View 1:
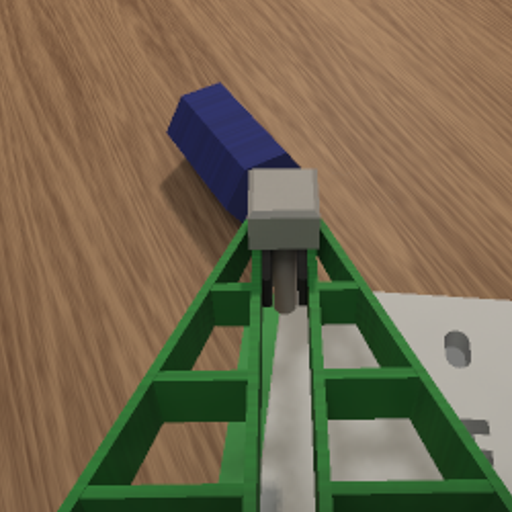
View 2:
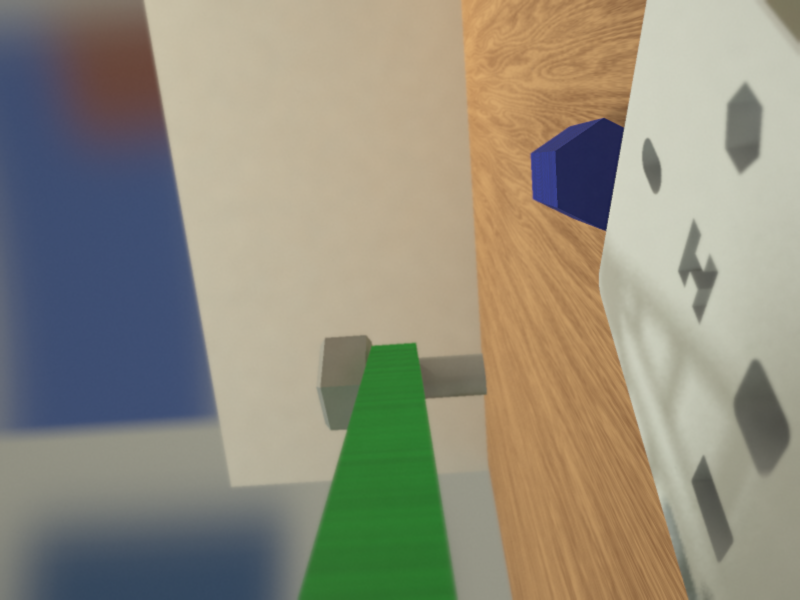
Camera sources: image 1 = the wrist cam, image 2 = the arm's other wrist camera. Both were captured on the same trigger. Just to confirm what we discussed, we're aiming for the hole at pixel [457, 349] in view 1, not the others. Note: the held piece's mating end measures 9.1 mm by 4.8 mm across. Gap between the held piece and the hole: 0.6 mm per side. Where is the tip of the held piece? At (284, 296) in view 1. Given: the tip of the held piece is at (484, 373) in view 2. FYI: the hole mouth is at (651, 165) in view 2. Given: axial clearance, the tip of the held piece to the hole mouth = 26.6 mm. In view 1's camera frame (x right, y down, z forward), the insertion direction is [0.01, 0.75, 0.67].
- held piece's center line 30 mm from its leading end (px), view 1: (283, 193)
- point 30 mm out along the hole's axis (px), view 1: (478, 267)
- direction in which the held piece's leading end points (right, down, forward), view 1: [0.01, 0.74, 0.67]
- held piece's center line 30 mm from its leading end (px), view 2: (328, 383)
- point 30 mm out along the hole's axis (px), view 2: (457, 182)
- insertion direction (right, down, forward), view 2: [1.00, -0.08, -0.05]
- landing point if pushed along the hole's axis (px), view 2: (625, 363)
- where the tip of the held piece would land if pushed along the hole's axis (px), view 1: (286, 366)
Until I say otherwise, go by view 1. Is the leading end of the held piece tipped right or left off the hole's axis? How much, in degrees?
0°
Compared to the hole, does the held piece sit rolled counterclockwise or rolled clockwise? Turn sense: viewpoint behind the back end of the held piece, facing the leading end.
counterclockwise
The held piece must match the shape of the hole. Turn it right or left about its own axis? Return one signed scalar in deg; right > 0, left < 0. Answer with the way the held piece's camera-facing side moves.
-6
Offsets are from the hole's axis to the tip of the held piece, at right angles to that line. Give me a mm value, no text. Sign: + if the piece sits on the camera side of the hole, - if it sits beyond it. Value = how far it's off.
12
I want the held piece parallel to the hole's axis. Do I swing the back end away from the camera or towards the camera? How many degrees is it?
0°
